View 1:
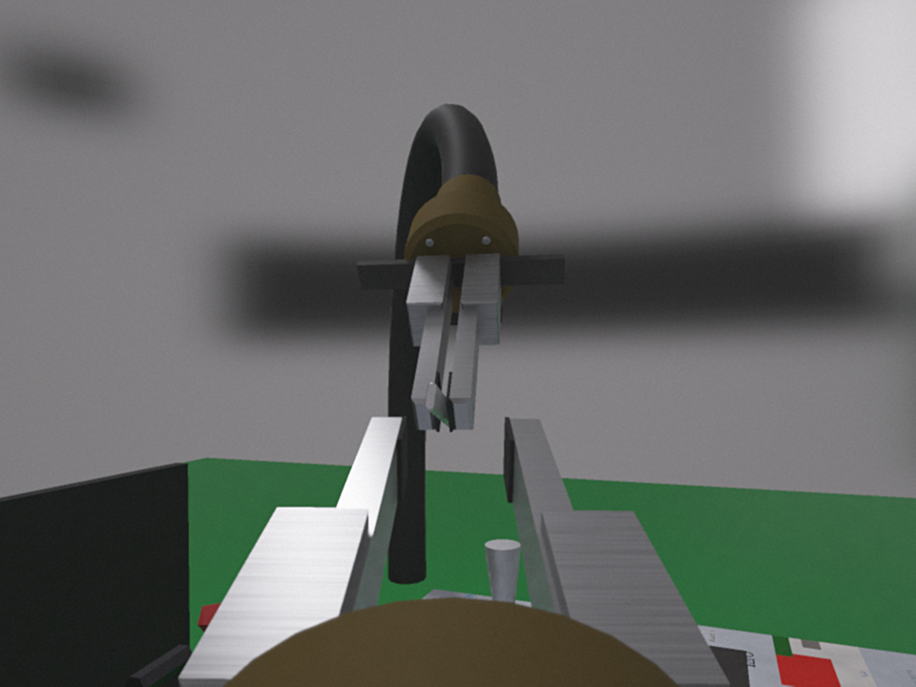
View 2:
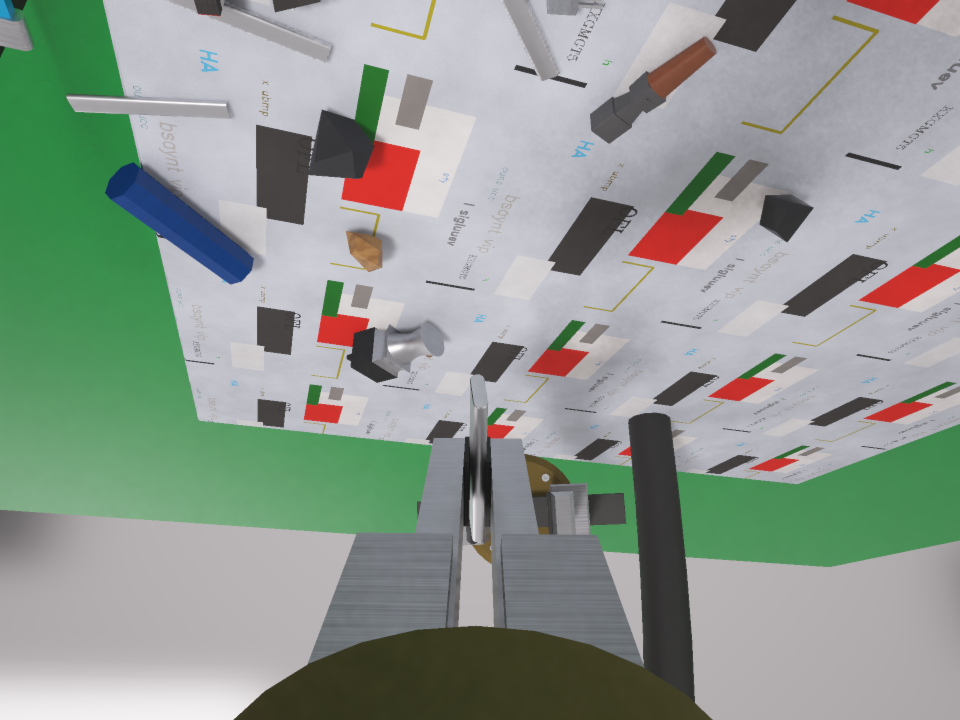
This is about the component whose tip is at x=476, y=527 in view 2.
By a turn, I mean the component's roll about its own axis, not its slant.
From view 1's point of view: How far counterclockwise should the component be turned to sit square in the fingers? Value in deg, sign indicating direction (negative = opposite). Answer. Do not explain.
7
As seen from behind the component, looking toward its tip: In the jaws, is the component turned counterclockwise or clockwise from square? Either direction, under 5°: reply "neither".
counterclockwise
